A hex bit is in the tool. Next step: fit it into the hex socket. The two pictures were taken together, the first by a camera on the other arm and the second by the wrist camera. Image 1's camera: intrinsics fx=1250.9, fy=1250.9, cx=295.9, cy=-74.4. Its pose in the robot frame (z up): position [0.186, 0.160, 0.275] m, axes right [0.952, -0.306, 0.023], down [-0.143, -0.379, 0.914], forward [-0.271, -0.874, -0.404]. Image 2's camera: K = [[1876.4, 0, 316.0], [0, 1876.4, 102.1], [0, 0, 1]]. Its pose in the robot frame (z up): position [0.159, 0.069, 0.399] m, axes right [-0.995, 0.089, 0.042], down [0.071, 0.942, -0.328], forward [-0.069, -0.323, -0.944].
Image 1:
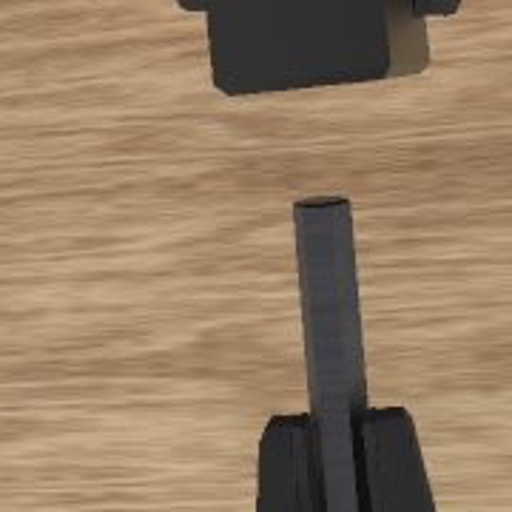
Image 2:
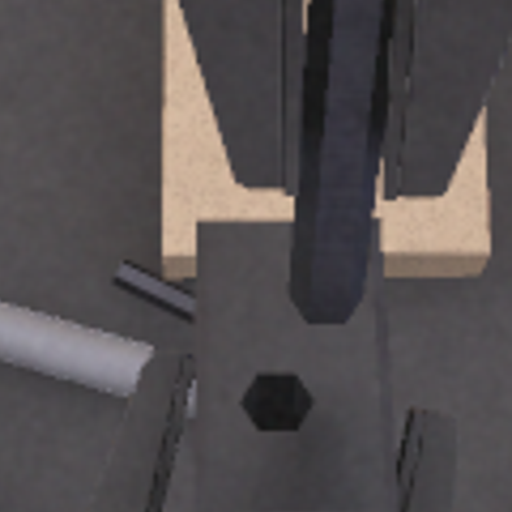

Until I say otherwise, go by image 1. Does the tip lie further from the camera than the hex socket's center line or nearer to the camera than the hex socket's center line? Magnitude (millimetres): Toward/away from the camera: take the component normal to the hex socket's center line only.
Further, 4.0 mm
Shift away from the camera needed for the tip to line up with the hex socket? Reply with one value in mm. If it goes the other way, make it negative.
-4.0
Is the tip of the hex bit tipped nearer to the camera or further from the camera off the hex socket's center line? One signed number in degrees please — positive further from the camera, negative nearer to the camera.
-2
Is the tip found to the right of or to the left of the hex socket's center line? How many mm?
Left, 3.3 mm
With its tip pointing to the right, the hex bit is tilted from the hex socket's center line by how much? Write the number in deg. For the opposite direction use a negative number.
+1
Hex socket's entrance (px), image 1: [340, 83]
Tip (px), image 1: [321, 199]
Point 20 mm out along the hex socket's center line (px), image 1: [362, 284]
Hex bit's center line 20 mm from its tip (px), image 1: [337, 396]
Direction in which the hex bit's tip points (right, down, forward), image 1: [-0.09, -0.99, 0.08]
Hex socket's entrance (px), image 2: [277, 401]
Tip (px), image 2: [325, 298]
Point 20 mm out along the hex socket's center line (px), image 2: [277, 280]
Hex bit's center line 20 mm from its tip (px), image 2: [340, 151]
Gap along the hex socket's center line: 11.7 mm
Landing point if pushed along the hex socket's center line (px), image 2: [322, 367]
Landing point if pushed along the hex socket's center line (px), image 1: [308, 87]
